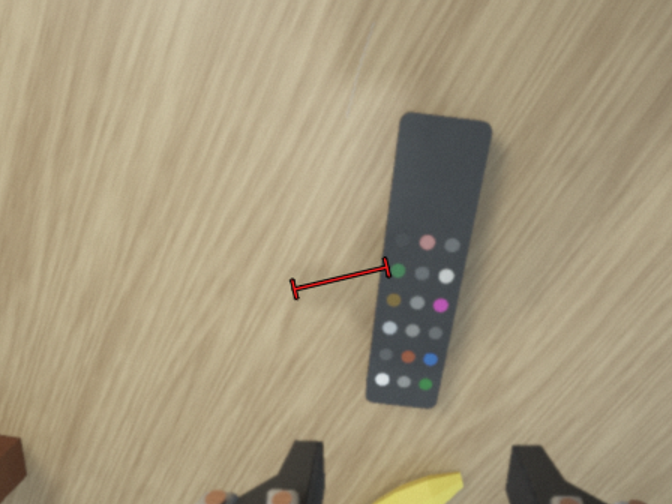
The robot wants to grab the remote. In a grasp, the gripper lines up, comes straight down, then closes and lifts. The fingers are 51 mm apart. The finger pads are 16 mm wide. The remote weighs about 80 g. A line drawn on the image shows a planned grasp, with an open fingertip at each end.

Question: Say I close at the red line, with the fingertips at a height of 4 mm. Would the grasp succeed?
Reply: No
